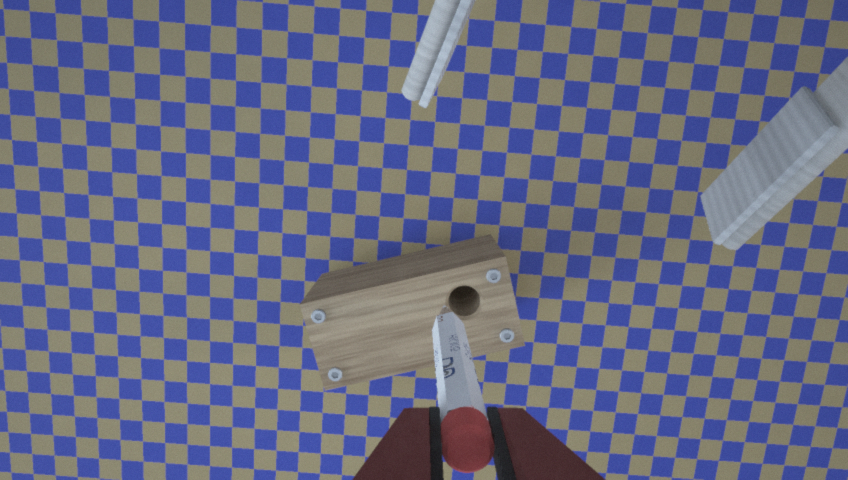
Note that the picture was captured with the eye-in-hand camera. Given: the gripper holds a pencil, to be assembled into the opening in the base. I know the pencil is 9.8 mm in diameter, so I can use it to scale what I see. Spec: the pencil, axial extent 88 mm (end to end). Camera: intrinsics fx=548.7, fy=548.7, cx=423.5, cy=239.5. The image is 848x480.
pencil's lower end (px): [444, 306]
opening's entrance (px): [464, 301]
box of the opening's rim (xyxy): [448, 286, 480, 317]
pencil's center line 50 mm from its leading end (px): [454, 366]
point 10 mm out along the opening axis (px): [466, 310]
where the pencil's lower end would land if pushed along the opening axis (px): [444, 304]
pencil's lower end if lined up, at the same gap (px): [464, 303]
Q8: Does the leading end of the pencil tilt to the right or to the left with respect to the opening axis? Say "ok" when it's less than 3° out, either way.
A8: ok
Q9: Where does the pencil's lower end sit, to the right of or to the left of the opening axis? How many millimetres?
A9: left, 7 mm
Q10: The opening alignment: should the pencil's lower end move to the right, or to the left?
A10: right
